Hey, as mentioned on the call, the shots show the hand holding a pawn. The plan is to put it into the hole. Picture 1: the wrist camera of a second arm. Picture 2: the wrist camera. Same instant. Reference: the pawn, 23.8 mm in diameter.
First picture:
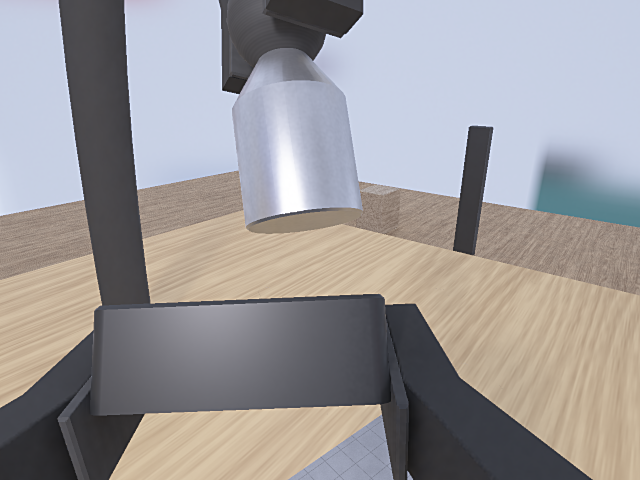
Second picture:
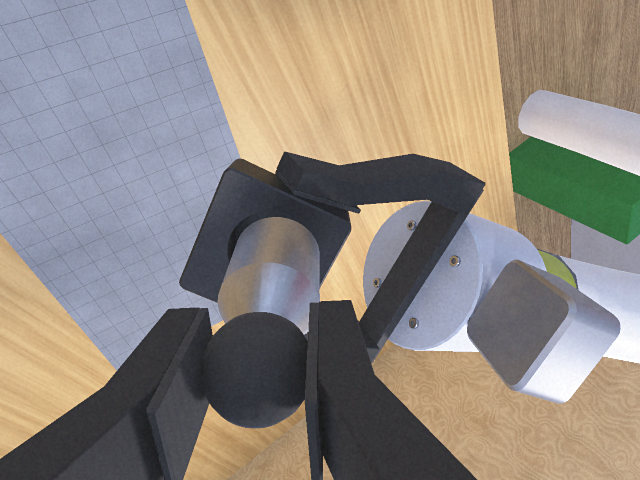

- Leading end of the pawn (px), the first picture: (305, 223)
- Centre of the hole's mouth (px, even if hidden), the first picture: (271, 301)
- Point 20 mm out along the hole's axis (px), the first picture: (269, 202)
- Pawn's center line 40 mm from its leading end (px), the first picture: (280, 39)
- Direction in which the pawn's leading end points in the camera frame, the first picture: [0.14, 0.98, -0.11]
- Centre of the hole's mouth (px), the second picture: (272, 253)
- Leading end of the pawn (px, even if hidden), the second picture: (277, 254)
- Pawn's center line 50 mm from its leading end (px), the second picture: (254, 392)
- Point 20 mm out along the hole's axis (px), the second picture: (264, 281)
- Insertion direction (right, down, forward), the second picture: [-0.01, -0.37, 0.93]
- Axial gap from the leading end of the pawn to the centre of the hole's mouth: 15.3 mm
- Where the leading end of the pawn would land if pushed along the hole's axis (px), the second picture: (282, 235)
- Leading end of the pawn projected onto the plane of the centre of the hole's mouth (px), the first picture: (308, 299)
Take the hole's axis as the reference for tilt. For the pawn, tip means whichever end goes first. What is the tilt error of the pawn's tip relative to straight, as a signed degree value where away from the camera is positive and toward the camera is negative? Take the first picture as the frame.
+2.5°
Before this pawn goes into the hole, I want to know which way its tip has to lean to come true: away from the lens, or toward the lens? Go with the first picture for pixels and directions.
Toward the lens
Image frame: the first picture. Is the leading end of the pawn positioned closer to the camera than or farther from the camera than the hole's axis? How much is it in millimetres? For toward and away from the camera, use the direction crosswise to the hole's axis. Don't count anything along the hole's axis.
Closer, 1.1 mm
